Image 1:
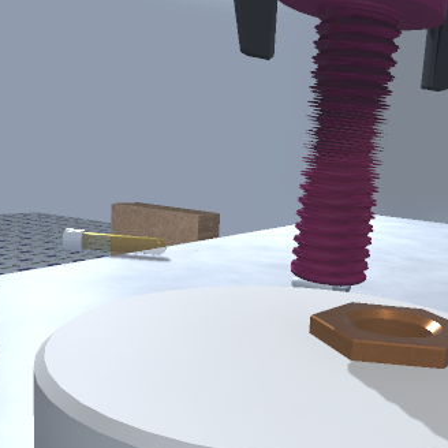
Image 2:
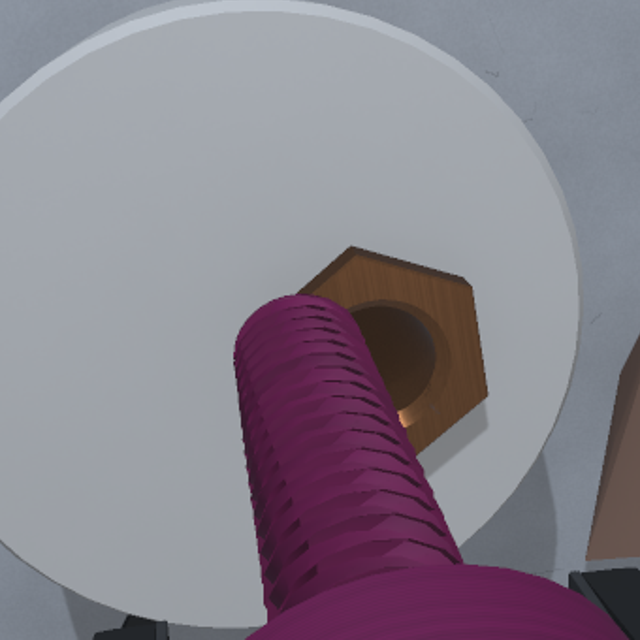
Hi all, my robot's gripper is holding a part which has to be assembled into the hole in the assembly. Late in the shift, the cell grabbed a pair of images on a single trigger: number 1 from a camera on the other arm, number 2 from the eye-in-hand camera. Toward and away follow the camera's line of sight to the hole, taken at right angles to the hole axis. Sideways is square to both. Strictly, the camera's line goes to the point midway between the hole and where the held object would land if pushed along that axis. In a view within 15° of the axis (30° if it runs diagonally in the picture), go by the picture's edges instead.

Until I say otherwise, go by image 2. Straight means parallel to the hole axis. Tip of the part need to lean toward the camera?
No
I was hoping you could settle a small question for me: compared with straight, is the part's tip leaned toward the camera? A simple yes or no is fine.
Yes
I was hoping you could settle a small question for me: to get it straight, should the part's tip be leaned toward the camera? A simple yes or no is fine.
No
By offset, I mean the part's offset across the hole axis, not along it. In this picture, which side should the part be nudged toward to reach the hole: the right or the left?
It should be nudged toward the right.
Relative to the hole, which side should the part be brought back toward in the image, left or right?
Right
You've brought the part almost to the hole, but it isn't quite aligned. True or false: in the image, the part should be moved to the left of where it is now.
False
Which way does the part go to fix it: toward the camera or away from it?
Away from the camera, 14.0 mm.
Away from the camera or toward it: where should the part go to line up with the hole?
Away from it
